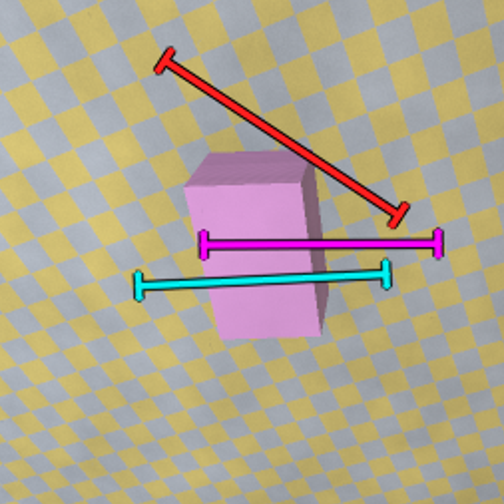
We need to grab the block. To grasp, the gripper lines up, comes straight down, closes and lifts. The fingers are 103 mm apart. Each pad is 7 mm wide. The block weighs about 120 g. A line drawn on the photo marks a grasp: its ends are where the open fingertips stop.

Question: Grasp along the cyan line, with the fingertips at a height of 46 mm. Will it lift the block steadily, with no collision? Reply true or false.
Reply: false
